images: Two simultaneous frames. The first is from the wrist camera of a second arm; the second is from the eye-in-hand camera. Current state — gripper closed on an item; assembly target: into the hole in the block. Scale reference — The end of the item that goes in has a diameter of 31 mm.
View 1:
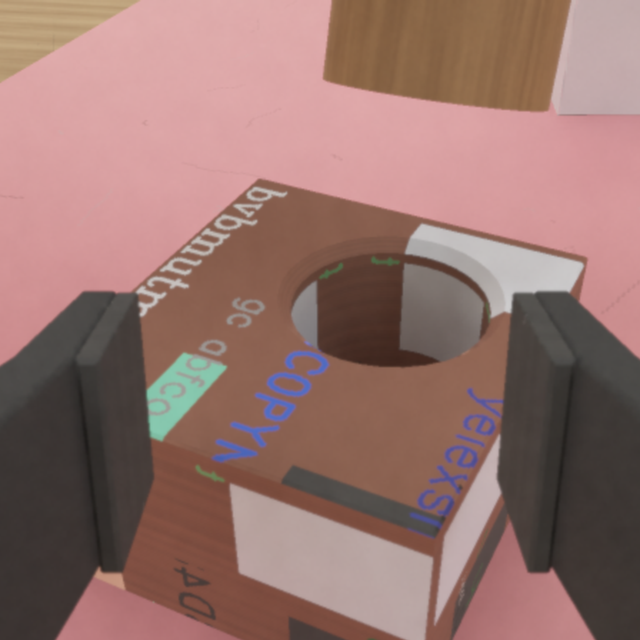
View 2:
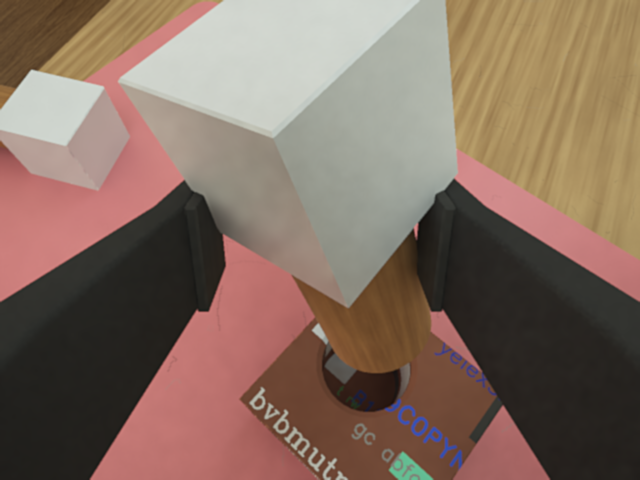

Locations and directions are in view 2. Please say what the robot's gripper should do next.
Tilt the item's tail end 16° right and 12° down in the image, pivoting on its bottom. Shift the item 0.49 cm down in the image. Then slide it straight in.
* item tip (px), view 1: x=434, y=93
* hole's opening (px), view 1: x=390, y=296
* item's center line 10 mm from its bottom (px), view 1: x=447, y=15
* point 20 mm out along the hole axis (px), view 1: x=396, y=181
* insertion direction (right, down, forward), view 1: [0.01, 0.74, 0.67]
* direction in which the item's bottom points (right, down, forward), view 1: [-0.12, 0.91, 0.39]
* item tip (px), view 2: x=378, y=323
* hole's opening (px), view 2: x=366, y=363
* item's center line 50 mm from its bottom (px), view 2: x=337, y=213
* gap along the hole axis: 3.26 cm
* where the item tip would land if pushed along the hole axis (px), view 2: x=367, y=350
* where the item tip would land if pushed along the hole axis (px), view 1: x=420, y=292
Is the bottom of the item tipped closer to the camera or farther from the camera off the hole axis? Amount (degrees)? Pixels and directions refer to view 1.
closer, 20°
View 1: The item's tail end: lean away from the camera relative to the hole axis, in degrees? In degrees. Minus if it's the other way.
20
